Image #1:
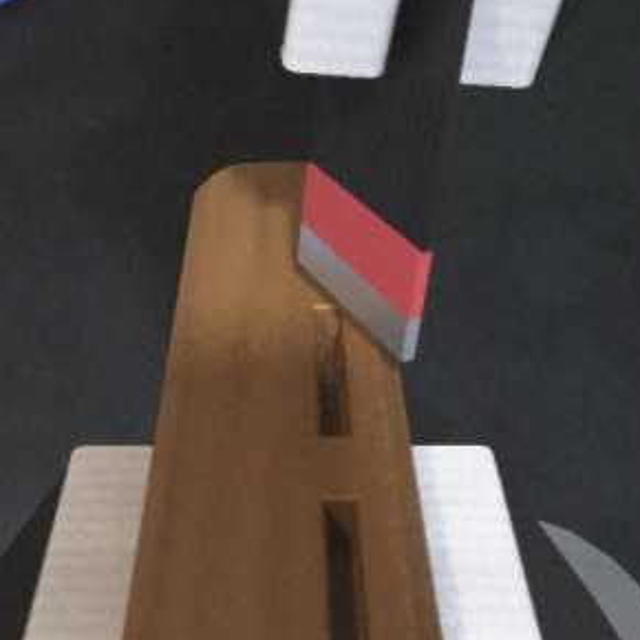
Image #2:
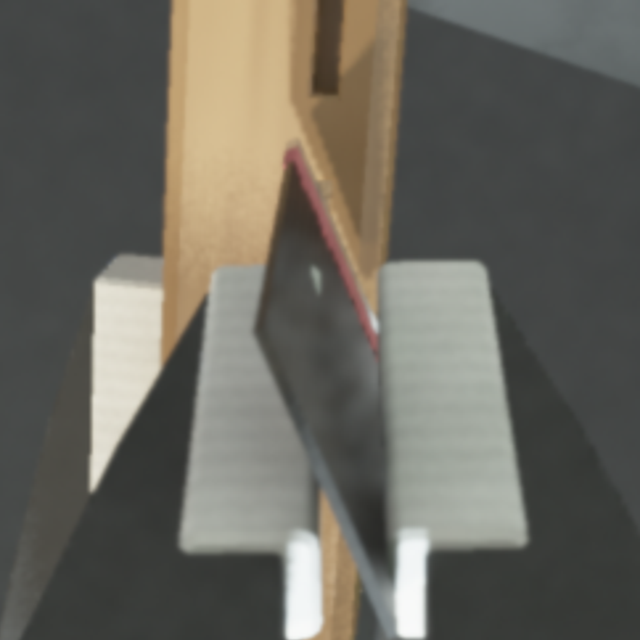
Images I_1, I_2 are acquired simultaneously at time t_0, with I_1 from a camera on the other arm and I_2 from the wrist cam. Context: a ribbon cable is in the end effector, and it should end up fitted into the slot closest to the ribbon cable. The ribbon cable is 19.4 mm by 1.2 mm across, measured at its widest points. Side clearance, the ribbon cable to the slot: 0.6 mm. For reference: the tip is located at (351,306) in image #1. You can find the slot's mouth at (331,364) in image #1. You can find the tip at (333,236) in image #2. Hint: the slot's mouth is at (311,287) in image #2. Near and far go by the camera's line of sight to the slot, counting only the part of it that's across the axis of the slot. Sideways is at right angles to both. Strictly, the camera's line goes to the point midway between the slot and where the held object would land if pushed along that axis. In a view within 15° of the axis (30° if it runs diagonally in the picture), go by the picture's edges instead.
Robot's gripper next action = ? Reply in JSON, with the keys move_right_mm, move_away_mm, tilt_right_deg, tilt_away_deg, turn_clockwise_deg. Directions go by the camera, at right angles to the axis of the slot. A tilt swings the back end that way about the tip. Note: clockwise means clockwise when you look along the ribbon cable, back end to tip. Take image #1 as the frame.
{"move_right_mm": -1.6, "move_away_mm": -5.9, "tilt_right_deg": -5, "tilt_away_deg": -1, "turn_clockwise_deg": 26}
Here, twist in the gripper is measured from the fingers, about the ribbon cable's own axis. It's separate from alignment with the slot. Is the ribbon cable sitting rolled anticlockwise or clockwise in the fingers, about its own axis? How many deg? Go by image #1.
21° anticlockwise
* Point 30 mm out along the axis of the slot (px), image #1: (340,17)
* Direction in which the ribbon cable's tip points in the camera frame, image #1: [-0.10, 0.86, 0.49]
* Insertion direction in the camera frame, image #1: [0.00, 0.86, 0.51]
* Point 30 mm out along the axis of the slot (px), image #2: (264,409)
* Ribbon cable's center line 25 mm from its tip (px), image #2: (331,324)
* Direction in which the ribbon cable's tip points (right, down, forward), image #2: [0.01, -0.24, 0.97]
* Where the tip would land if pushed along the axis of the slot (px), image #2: (336,229)
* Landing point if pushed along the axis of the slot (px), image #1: (350,330)
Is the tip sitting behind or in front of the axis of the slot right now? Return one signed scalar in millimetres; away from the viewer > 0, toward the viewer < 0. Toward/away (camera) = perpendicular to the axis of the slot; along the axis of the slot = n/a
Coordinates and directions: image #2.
-6.1
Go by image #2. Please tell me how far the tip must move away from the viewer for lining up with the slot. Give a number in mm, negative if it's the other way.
6.1
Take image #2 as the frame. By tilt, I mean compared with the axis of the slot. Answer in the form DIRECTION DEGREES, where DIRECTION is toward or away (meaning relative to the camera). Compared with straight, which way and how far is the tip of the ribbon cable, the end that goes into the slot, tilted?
away 2
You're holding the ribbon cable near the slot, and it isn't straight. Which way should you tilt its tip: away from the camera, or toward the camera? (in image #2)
toward
